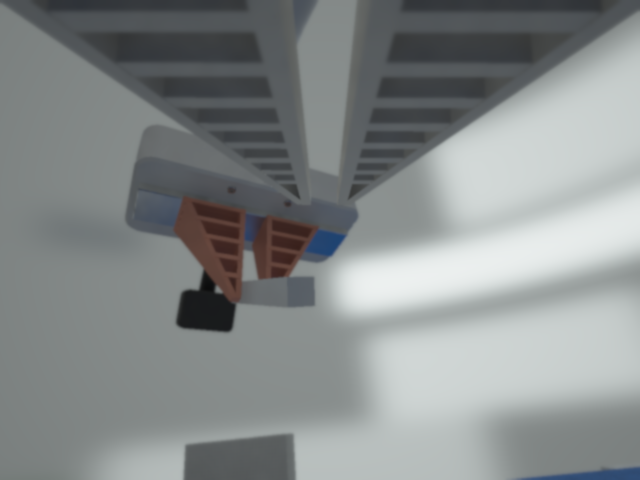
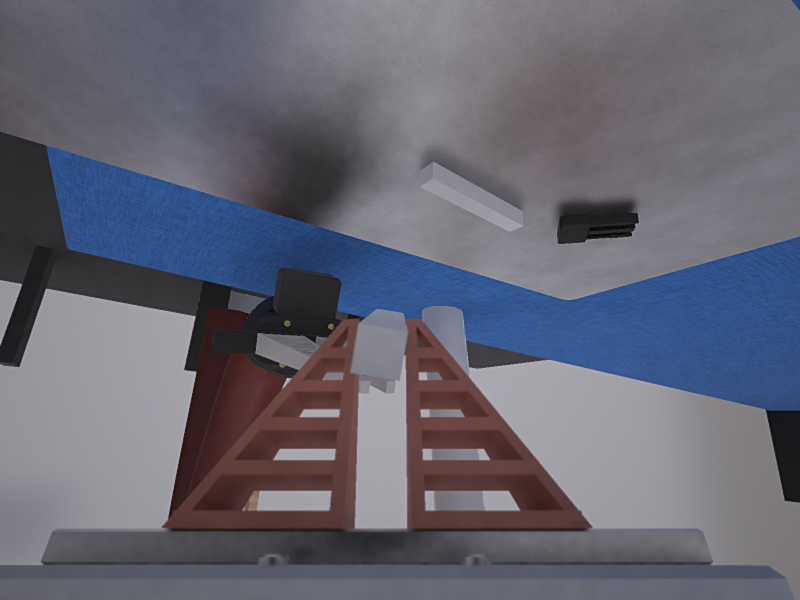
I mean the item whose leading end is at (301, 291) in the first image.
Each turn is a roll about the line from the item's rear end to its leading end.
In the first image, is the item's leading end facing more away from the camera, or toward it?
toward
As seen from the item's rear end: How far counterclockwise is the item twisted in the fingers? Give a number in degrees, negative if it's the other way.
-9
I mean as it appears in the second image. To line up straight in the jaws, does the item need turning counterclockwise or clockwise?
counterclockwise
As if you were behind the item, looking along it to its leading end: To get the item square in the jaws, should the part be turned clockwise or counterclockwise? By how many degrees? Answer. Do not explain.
9° counterclockwise
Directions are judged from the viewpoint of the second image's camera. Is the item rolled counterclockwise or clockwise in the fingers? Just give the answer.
clockwise
